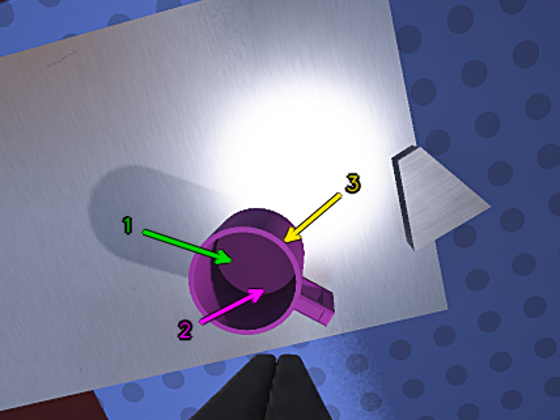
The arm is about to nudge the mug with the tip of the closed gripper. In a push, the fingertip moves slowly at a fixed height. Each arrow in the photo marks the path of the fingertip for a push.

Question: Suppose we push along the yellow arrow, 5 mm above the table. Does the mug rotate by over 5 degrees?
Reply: No.
